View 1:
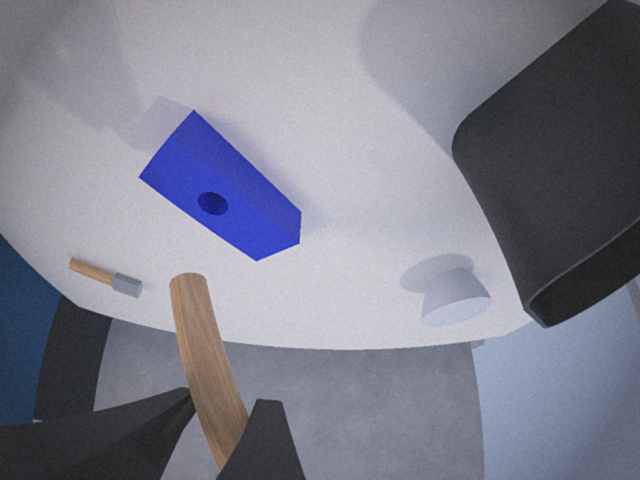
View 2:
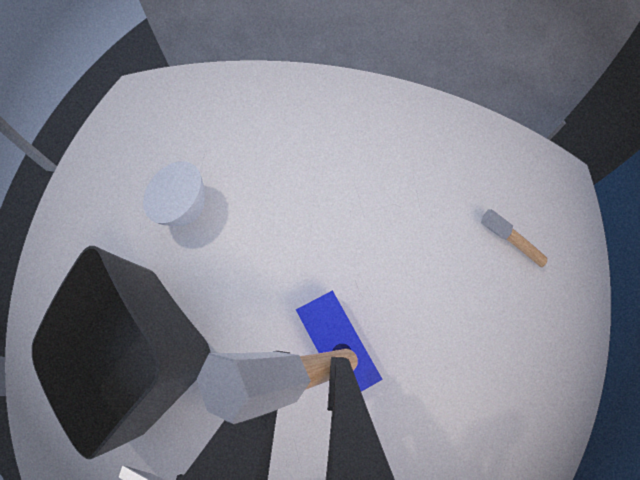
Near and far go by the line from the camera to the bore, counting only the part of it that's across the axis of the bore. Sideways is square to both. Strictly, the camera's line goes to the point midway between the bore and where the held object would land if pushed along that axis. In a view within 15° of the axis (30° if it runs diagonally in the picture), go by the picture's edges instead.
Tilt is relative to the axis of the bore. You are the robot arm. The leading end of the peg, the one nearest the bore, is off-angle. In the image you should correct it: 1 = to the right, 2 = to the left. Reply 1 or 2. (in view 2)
2
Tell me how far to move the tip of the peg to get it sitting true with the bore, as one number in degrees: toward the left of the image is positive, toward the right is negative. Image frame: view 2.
25°
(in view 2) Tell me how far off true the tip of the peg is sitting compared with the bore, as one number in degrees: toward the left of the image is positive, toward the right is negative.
-25°
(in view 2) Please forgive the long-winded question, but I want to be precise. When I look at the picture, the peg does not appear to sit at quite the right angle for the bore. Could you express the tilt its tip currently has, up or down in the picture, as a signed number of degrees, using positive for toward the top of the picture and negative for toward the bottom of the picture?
-3°
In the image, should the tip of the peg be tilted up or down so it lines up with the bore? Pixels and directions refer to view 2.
up
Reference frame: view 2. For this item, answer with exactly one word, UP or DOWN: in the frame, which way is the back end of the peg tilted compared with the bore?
UP
